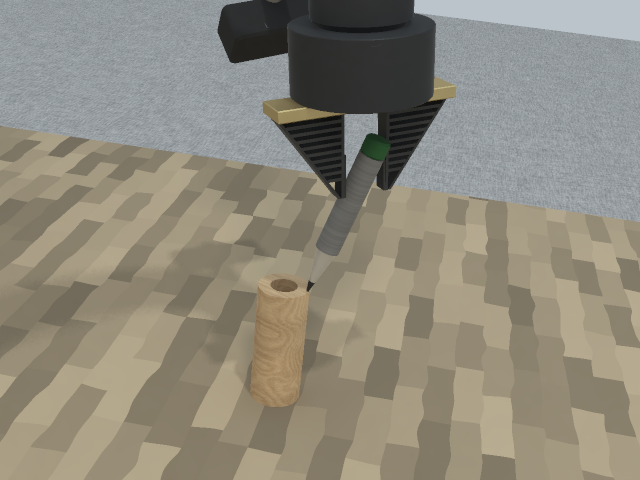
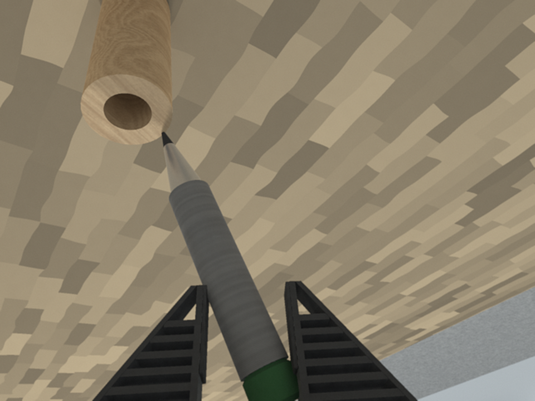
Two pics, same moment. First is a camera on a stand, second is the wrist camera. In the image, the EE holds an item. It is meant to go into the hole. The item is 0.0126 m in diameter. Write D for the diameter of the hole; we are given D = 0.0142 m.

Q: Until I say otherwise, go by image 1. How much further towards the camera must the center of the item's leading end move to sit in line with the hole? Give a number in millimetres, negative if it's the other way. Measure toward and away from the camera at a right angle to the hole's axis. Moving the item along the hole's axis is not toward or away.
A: -4.4
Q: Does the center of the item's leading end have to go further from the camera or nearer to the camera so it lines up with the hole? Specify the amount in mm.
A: further, 4.4 mm
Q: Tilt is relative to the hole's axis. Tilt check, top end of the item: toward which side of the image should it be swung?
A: Left
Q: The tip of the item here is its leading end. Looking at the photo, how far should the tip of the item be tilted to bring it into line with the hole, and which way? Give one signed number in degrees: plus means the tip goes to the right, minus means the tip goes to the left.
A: 17.6°
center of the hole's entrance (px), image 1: [284, 285]
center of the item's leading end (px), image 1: [307, 291]
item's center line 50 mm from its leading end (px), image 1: [346, 207]
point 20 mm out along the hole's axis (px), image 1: [287, 250]
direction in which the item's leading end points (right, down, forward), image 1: [-0.39, 0.84, 0.39]
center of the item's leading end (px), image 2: [163, 133]
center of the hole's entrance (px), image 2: [128, 112]
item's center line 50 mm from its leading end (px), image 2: [219, 262]
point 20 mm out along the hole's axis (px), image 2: [124, 157]
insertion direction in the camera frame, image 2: [-0.16, -0.77, 0.62]
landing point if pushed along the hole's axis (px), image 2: [163, 132]
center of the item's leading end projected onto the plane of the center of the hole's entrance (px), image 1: [307, 291]
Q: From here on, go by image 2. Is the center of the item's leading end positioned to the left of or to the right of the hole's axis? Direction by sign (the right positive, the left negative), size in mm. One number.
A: 11.0
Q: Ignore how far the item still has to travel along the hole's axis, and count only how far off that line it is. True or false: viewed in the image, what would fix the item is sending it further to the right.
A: False
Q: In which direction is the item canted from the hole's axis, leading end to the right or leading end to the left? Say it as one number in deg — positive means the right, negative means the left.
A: -17.3
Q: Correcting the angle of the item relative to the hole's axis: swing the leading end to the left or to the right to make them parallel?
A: right
